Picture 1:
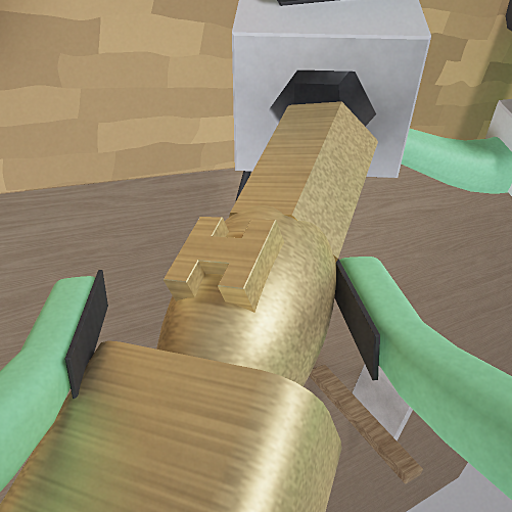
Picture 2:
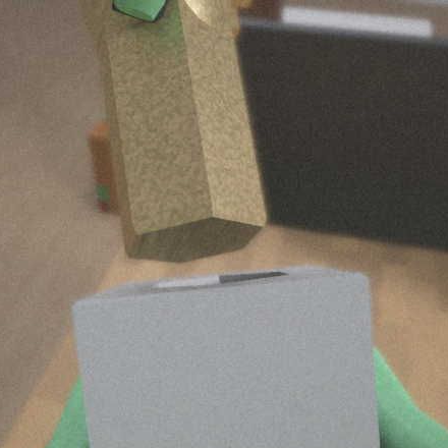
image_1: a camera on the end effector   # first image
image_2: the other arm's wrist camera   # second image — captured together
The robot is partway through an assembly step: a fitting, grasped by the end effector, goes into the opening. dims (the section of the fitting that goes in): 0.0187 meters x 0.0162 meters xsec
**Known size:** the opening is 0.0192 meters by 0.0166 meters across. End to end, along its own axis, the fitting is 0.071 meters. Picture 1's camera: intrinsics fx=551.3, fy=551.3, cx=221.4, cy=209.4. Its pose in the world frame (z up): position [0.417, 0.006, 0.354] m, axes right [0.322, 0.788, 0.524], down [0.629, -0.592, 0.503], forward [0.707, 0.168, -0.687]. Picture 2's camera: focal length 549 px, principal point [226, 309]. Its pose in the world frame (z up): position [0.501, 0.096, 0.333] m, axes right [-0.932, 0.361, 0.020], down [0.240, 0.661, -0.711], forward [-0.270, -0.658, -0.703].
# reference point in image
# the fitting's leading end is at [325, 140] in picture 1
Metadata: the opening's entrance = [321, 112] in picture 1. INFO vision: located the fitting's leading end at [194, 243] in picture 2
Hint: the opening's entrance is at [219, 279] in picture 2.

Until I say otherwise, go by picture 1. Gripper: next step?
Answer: Swing the fitting's back end 16 degrees right, pivoting on its tip. Turn it 17 degrees clockwise, as seen from its back end. Shift the fitting 1 mm left and 3 mm to the near side. Then guide it straight in.
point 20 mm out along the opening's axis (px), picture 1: [323, 184]
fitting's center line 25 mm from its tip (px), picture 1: [280, 243]
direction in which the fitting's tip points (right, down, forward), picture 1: [0.38, -0.69, 0.62]
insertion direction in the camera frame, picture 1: [0.12, -0.68, 0.72]
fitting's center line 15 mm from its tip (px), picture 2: [177, 132]
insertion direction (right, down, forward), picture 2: [0.10, 0.99, 0.11]
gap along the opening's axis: 5 mm
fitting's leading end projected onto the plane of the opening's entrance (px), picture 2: [198, 281]
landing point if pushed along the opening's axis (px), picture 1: [325, 124]

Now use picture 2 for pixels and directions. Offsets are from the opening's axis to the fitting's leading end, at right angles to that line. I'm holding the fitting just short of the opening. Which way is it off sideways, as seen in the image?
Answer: Left.

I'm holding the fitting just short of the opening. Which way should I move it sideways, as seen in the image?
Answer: Right.
